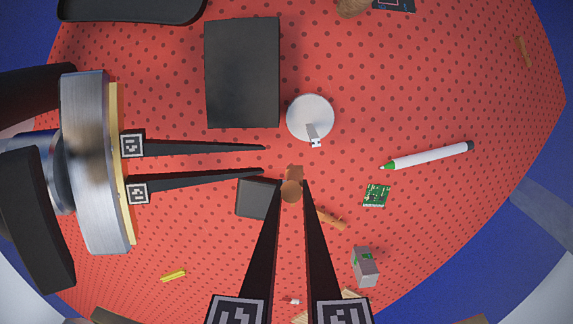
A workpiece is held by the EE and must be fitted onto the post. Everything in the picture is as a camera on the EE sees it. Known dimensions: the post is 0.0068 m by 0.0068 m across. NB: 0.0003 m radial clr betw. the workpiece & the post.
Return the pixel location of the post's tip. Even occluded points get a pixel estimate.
(316, 142)
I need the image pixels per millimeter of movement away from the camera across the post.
1.2
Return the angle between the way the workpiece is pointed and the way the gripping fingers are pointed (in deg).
12 deg
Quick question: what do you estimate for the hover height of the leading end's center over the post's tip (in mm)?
9.1 mm
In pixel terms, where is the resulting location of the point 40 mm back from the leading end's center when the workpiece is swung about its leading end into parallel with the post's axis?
(298, 198)
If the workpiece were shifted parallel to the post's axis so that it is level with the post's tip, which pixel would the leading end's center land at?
(295, 168)
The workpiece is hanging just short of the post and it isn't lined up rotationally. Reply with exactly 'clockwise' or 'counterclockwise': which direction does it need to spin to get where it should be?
counterclockwise
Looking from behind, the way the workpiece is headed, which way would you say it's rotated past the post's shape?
Clockwise.
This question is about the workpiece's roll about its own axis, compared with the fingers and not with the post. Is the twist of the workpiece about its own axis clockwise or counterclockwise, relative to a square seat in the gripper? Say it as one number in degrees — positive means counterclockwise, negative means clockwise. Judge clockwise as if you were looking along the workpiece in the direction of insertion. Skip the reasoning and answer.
3
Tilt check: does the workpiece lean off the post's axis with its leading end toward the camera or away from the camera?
Away
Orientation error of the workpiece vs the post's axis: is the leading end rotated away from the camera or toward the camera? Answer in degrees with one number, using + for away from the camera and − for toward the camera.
12
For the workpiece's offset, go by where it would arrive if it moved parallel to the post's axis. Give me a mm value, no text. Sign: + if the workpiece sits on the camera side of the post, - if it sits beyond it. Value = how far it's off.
-16.8
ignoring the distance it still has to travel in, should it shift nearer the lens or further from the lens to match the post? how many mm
nearer the lens, 16.8 mm
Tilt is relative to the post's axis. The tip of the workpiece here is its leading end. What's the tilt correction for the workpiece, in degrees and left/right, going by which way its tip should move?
2° left
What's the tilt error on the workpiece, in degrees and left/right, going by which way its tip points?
2° right
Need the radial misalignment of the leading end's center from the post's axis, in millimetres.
26.8 mm
